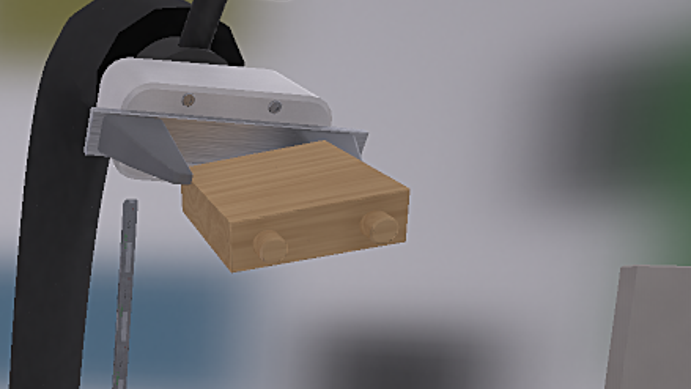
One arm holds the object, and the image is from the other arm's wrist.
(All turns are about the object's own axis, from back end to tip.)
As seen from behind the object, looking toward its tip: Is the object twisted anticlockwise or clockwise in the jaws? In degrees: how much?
15.9 degrees clockwise

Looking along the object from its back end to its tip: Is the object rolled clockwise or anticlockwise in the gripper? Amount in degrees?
15.9 degrees clockwise
